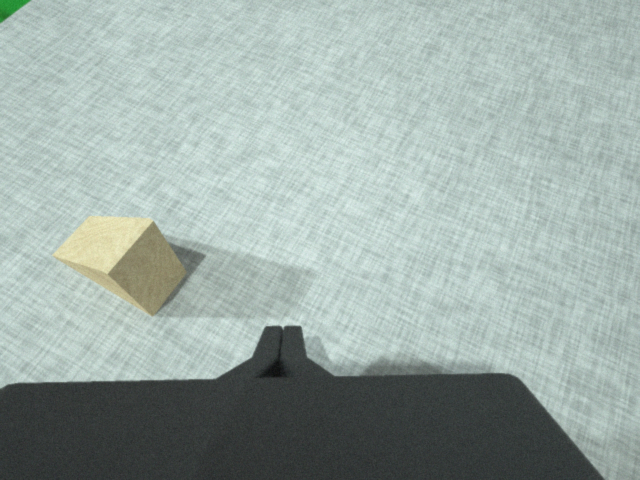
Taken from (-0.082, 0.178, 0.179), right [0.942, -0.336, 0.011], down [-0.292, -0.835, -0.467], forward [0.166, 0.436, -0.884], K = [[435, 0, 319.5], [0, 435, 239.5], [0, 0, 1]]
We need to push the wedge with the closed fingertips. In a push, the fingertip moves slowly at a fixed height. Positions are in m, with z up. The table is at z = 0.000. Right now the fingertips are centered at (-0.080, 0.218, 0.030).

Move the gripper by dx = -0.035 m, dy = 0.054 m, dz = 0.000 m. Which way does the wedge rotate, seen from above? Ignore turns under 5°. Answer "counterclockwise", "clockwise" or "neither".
counterclockwise
